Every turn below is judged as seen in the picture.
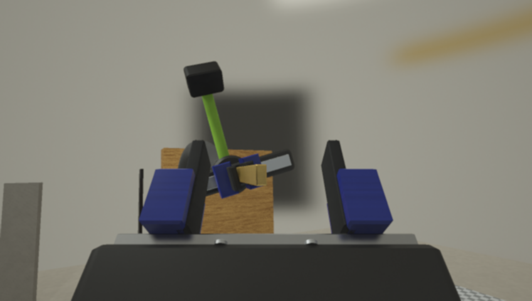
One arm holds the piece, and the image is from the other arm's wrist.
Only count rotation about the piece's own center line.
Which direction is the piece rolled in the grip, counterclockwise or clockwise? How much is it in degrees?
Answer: Clockwise, 15°
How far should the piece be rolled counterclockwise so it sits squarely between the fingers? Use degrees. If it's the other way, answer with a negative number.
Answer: 15
